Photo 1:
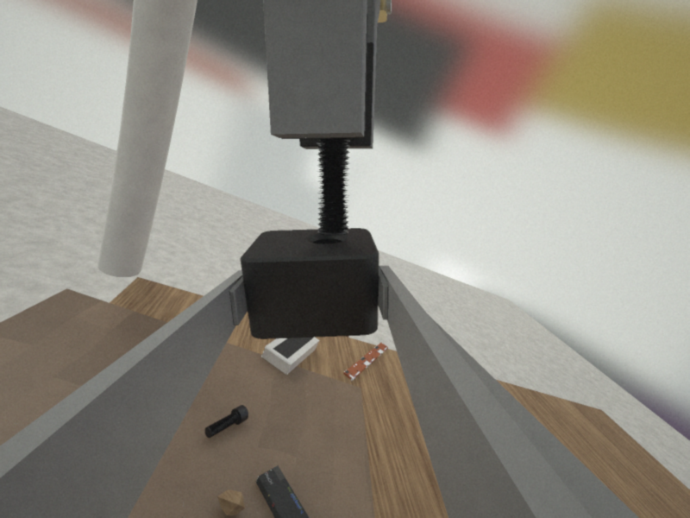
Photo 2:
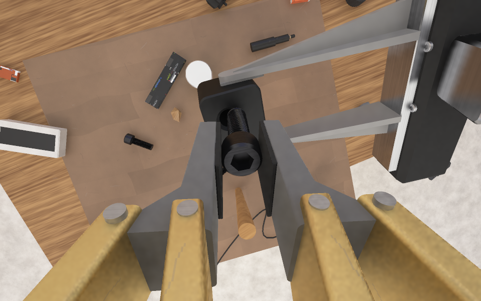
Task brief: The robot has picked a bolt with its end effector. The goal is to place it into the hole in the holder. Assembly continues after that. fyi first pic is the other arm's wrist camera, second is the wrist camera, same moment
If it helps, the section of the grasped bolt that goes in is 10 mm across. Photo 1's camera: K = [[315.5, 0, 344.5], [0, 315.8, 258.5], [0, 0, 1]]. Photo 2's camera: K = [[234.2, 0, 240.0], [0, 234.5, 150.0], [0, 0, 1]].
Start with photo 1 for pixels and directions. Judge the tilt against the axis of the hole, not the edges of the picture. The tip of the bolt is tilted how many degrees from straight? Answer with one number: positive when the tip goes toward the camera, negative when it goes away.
+7.0°
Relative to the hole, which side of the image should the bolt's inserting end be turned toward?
Right
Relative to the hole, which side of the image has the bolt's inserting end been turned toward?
Left
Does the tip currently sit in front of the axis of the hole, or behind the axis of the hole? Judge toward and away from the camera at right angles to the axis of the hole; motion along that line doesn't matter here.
In front
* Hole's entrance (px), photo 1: (327, 237)
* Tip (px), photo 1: (333, 233)
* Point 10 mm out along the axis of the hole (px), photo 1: (325, 207)
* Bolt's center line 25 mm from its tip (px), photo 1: (333, 149)
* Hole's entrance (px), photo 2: (229, 119)
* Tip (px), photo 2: (236, 116)
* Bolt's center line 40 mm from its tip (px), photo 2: (242, 161)
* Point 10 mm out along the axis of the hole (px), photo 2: (232, 128)
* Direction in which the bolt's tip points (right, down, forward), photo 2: [-0.07, -0.54, 0.84]
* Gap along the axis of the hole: 2.5 mm
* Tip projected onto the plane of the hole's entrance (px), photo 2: (235, 114)
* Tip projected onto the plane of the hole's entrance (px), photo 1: (333, 241)
